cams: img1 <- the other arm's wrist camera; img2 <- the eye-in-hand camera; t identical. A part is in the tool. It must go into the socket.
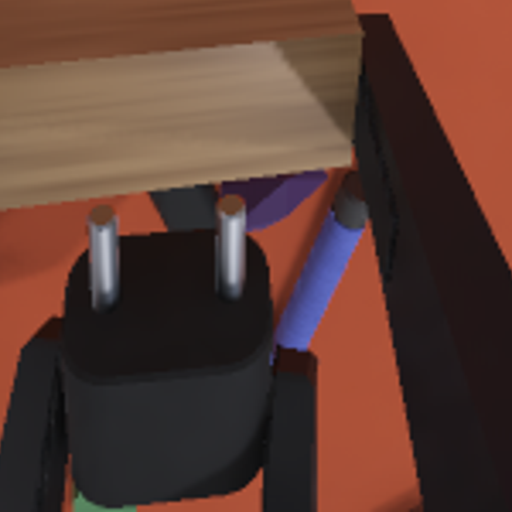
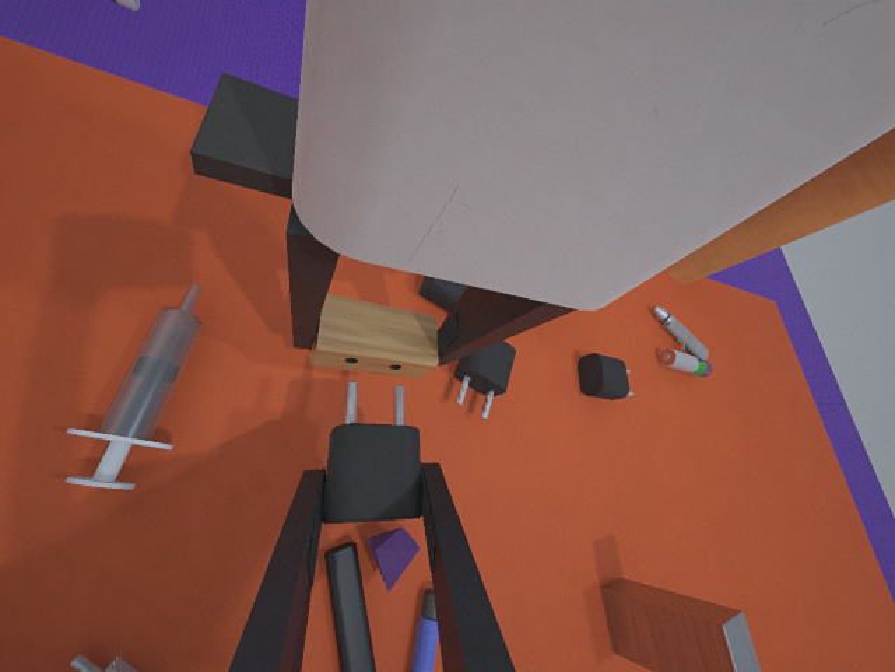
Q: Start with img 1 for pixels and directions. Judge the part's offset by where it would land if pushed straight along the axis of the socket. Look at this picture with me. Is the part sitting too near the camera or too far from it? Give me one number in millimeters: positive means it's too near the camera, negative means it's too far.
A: +1.9 mm
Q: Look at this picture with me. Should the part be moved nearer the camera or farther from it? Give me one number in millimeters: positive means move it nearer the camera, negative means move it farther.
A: -1.9 mm
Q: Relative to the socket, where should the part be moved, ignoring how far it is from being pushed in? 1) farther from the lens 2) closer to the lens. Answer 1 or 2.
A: 1
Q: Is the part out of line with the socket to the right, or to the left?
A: right
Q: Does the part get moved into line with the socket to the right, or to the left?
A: left
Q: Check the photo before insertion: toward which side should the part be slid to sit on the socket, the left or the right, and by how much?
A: The left, 0.8 mm
